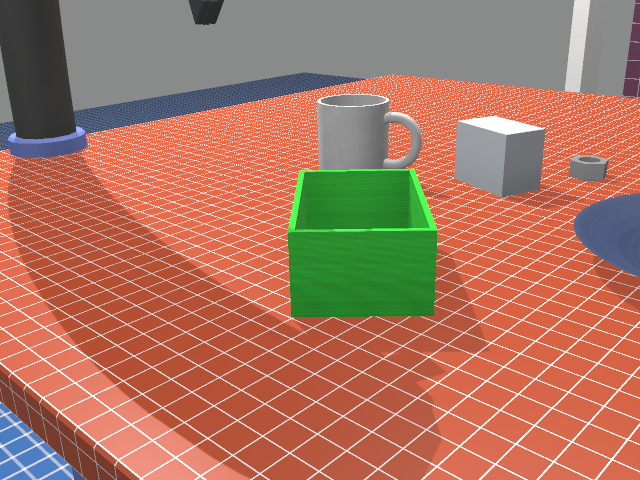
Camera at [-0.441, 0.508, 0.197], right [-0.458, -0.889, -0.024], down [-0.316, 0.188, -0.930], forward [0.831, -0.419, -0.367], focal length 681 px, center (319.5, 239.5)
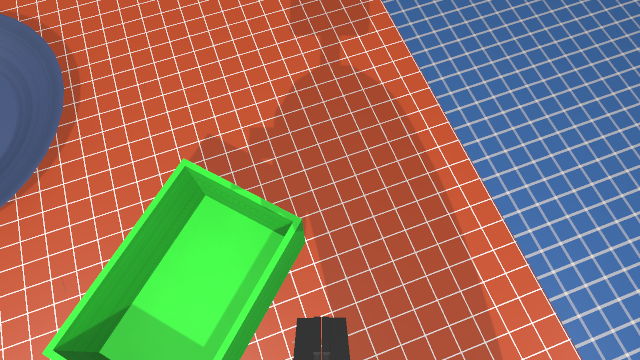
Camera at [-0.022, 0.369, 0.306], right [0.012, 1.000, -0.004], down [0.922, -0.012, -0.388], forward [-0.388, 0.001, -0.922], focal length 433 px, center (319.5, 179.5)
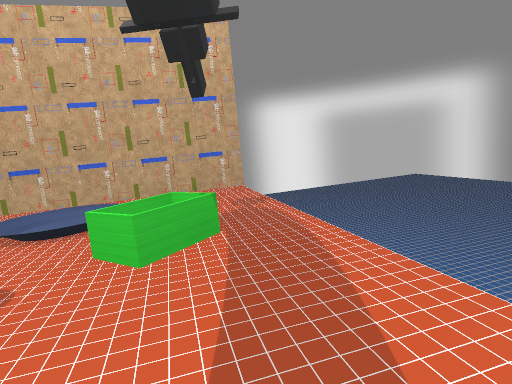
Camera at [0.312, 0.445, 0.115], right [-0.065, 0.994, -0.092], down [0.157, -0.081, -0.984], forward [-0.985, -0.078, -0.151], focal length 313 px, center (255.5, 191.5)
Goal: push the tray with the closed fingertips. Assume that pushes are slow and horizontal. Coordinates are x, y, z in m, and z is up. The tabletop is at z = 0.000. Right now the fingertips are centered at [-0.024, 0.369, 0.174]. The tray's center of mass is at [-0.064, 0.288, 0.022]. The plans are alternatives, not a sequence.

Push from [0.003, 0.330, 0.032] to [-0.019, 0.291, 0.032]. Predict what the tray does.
It slides, and turns clockwise by about 15° (seen from above).

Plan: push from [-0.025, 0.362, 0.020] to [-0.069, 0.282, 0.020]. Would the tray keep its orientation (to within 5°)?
Yes

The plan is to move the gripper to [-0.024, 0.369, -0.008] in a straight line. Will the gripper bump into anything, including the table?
Yes

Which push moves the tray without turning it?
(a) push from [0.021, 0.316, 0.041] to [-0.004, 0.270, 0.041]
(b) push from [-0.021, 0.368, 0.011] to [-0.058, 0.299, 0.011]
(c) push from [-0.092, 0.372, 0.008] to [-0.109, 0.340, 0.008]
(b)

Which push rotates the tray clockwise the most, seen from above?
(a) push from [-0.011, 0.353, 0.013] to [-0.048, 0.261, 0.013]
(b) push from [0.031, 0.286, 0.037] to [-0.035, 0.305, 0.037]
(a)

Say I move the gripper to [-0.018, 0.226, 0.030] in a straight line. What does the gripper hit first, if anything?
The tray
